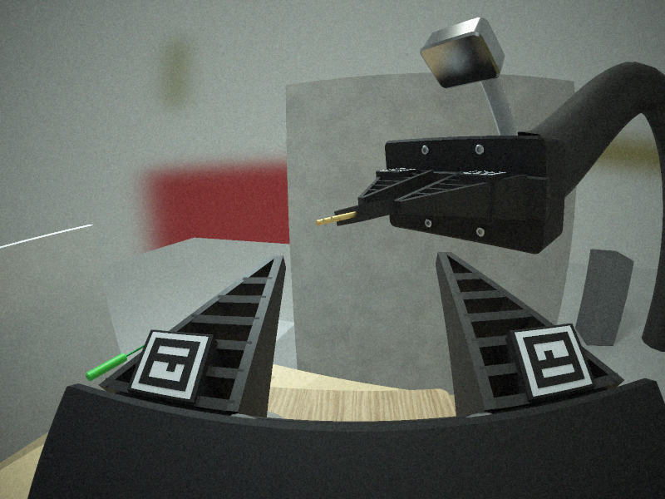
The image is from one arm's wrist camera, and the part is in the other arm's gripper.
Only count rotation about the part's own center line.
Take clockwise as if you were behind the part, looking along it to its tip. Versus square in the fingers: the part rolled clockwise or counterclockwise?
clockwise

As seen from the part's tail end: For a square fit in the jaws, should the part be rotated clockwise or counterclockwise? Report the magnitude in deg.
14° counterclockwise
